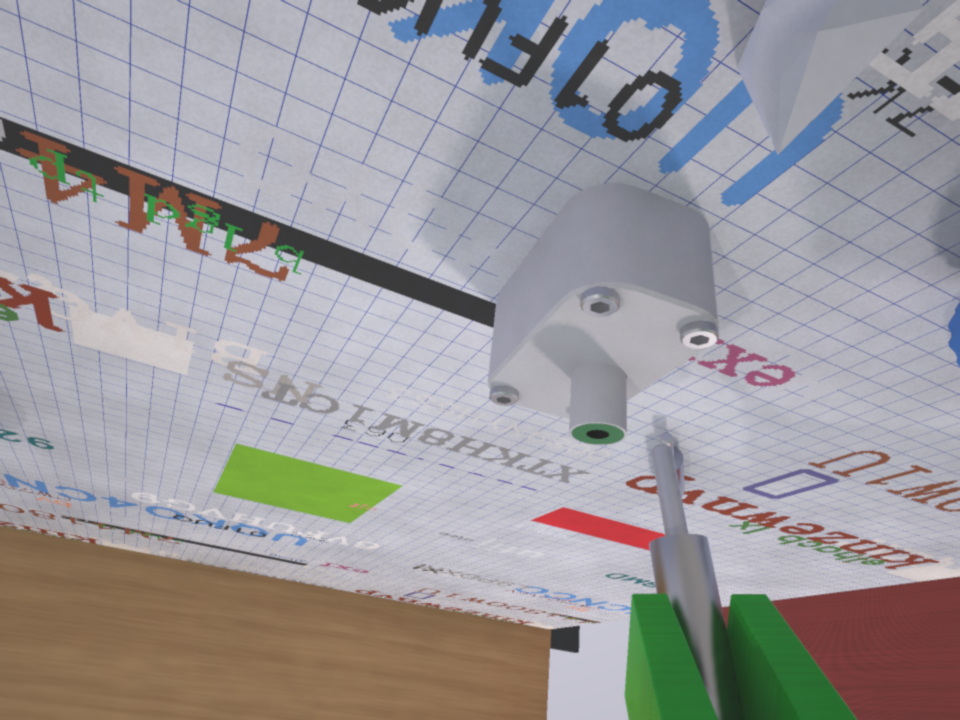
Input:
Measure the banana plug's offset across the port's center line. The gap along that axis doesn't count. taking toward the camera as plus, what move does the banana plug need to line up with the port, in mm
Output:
-6 mm
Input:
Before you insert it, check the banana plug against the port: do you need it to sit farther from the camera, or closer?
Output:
Farther
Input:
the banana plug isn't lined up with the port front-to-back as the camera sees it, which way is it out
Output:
forward, toward the camera
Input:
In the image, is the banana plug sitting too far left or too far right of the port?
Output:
Right
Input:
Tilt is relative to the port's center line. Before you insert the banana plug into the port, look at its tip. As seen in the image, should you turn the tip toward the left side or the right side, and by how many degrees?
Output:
The right side, 7.4 degrees
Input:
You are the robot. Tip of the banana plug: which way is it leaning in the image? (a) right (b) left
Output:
b
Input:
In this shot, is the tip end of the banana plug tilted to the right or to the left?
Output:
It's tilted to the left.
